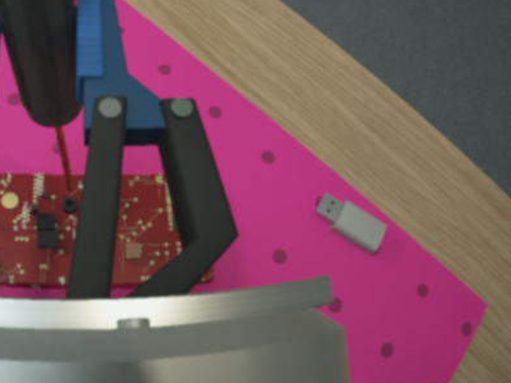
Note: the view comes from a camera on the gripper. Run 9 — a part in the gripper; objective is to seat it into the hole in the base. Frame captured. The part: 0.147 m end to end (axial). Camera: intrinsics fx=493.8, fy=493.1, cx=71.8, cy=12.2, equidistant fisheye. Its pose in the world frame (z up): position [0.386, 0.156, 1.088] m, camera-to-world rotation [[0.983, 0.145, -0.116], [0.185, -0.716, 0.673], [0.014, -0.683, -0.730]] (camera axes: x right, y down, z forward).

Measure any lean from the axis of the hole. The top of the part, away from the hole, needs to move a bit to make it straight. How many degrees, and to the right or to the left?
5° to the right
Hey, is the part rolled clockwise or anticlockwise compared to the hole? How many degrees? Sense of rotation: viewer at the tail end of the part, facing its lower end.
Can't tell exactly from this view: probably between 17° clockwise and 32° anticlockwise. I'd look again from closer, or from another side.
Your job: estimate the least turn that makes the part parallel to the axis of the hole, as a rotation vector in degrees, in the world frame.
[-1, 5, 0]
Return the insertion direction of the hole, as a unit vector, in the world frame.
[0.00, 0.00, -1.00]
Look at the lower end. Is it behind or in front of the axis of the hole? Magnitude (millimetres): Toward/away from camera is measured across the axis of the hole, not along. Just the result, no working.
3.6 mm behind
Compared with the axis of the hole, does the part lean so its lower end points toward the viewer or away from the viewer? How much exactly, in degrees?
0°
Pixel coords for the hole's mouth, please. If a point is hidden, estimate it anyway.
[69, 203]
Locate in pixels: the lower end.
[70, 189]
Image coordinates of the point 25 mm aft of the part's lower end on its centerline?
[65, 164]
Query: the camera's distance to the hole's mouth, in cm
22.5 cm
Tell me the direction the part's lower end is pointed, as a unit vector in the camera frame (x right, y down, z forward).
[0.07, 0.68, 0.73]
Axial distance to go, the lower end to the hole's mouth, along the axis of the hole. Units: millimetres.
8.4 mm
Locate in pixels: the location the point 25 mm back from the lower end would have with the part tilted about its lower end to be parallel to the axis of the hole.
[71, 164]
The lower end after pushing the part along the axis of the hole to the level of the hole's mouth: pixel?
[70, 196]
